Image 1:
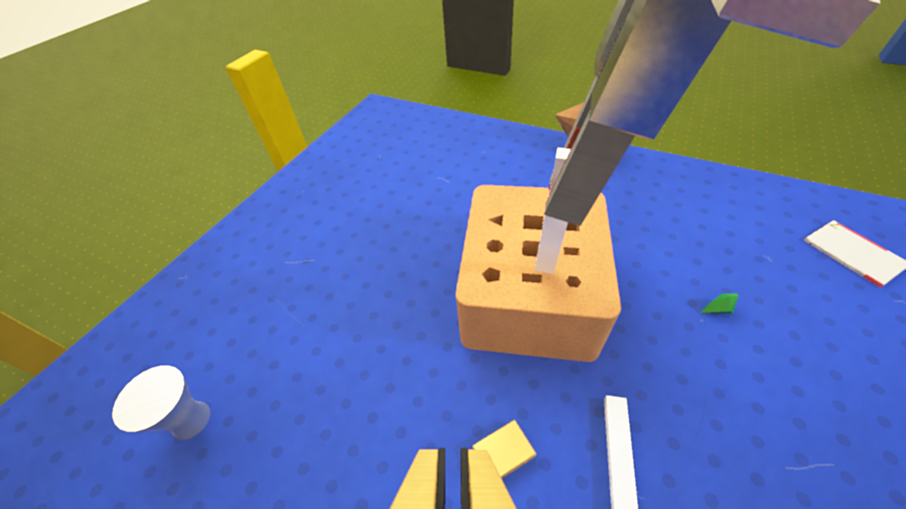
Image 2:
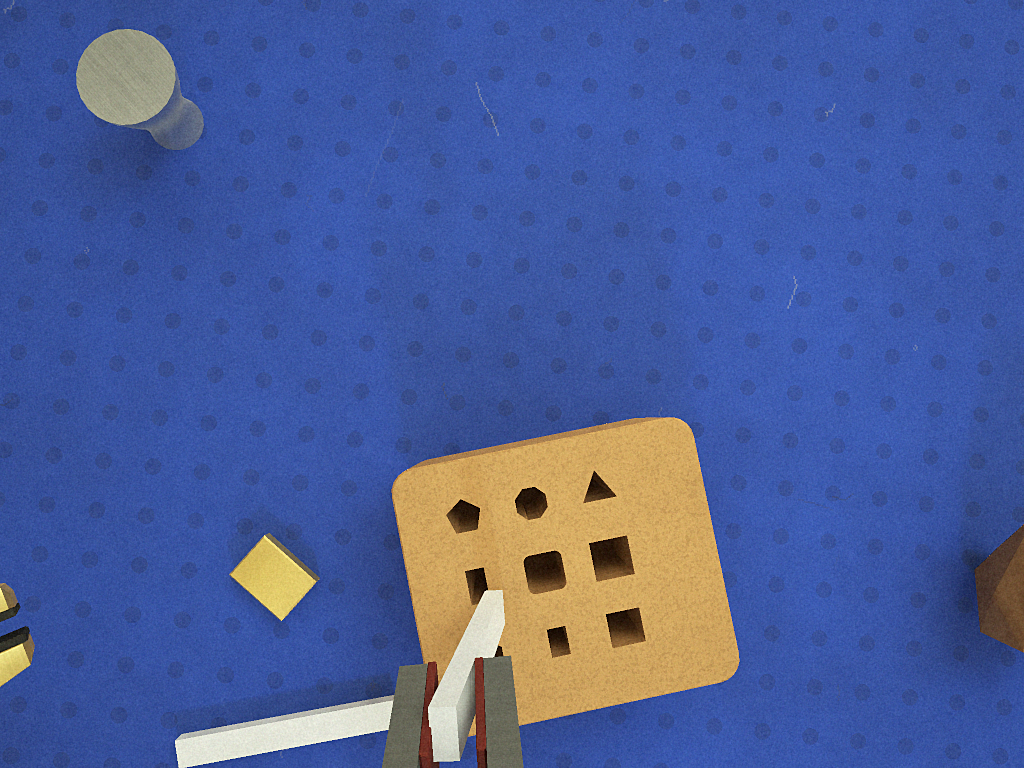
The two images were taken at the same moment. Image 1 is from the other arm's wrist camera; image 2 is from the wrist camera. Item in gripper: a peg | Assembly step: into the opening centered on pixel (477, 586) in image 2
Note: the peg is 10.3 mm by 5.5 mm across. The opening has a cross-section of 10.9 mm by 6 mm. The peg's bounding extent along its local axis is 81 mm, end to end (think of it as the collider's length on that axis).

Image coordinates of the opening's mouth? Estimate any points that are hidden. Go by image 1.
(531, 278)
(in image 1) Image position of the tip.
(544, 268)
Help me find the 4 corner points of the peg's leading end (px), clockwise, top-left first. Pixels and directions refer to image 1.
(535, 262), (554, 265), (553, 274), (534, 270)
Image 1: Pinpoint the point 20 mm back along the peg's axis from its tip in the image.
(549, 247)
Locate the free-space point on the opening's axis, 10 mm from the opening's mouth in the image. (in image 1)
(533, 266)
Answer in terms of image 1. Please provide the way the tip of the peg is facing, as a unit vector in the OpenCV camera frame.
[0.08, 0.55, 0.83]
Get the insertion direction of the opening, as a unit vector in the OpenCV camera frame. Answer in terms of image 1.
[0.06, 0.64, 0.76]
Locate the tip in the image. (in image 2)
(495, 607)
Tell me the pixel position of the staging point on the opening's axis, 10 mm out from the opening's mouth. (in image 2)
(476, 594)
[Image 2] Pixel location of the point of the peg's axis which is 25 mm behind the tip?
(483, 634)
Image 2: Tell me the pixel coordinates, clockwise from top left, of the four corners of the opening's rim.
(464, 571), (483, 567), (490, 601), (471, 605)
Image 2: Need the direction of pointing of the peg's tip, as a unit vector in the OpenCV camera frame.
[0.09, 0.01, 1.00]
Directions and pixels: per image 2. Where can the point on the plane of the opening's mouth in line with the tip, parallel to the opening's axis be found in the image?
(495, 603)
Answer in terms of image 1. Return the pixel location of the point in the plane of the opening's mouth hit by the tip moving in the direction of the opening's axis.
(543, 272)
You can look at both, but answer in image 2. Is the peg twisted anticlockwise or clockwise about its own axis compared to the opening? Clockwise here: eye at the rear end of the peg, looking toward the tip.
Clockwise
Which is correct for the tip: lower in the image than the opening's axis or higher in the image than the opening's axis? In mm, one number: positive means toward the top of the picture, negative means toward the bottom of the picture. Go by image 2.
-5.4
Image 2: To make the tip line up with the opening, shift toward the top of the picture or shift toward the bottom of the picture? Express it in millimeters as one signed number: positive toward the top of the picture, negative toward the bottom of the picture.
5.4
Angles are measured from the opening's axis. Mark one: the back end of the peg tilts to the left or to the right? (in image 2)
left
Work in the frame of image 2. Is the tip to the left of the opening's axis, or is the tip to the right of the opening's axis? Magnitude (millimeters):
5.5 mm right
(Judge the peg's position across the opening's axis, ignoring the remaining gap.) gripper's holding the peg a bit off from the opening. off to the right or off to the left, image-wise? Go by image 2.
to the right
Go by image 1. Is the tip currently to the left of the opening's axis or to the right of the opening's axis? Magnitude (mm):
5.8 mm right
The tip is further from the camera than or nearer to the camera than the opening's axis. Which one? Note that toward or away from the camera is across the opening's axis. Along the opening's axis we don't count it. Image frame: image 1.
Further
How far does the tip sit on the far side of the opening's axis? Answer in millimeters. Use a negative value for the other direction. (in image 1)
5.0
